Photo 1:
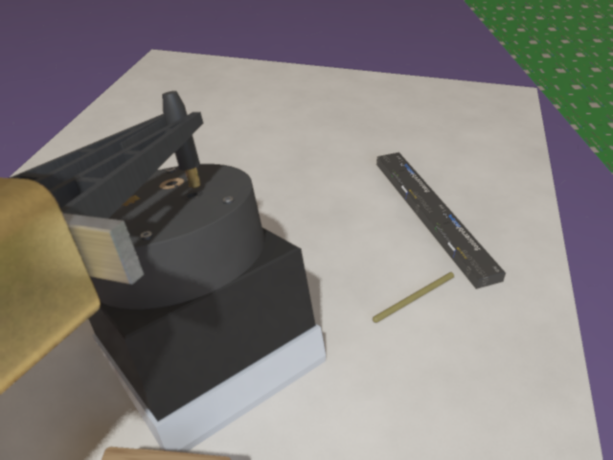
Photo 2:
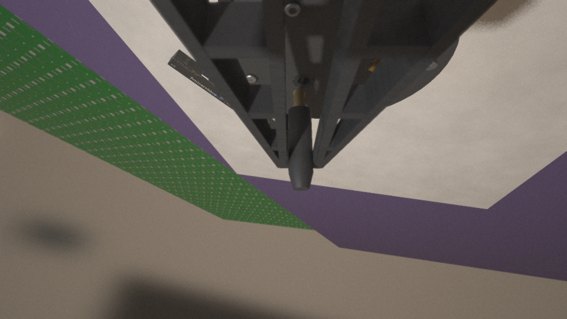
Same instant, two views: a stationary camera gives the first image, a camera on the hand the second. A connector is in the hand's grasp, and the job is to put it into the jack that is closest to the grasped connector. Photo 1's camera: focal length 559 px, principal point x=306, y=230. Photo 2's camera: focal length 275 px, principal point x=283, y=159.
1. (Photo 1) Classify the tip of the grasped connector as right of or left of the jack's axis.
Right

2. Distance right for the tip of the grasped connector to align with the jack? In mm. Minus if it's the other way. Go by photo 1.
-2.6

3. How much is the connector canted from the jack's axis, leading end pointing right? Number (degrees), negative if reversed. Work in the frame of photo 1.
0.0

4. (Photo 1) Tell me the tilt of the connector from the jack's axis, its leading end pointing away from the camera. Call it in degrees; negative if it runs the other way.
0.0
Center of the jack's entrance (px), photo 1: x=192, y=195
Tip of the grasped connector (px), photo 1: x=195, y=186
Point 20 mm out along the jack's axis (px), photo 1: x=181, y=157
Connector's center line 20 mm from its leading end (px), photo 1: x=184, y=148
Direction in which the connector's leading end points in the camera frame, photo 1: [0.16, 0.87, 0.47]
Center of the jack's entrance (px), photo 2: x=303, y=81
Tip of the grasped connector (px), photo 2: x=299, y=90
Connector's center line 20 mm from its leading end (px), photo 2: x=300, y=129
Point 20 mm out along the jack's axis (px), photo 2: x=305, y=119
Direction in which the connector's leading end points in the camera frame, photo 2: [0.00, -0.95, 0.32]
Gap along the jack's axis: 4.2 mm
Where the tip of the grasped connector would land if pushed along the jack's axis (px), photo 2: x=299, y=82
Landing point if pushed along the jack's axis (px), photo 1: x=197, y=194
